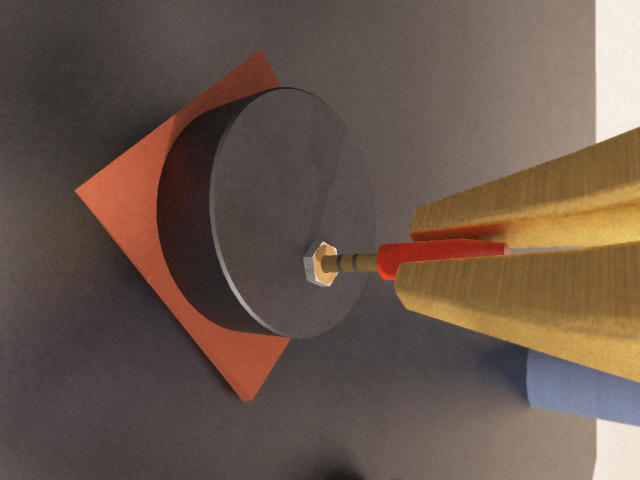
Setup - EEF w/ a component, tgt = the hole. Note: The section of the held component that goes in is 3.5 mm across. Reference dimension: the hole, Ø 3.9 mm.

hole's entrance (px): (326, 264)

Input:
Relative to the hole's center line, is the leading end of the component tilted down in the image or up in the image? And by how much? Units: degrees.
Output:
1.3° down
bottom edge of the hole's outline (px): (326, 273)
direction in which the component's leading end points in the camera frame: [-0.82, 0.06, 0.57]
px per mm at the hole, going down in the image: 4.7
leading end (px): (323, 264)

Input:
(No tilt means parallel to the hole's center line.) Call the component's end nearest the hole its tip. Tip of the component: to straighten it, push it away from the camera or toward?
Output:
Away
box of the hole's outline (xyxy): [320, 255, 331, 273]
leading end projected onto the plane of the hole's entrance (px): (317, 264)
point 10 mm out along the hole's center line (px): (366, 263)

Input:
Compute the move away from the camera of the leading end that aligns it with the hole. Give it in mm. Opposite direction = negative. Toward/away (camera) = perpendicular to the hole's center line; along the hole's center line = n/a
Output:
2.9

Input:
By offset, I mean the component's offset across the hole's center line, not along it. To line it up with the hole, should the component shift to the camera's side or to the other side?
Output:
the other side
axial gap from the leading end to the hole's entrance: 1.6 mm
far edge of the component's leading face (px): (327, 264)
